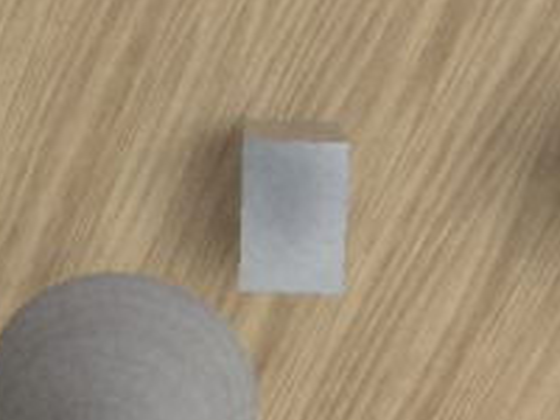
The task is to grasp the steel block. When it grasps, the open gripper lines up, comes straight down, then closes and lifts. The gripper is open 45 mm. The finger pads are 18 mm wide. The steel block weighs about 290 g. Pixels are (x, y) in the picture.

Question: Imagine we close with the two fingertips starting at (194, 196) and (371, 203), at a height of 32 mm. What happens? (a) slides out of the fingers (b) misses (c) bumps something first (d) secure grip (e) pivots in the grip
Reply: d
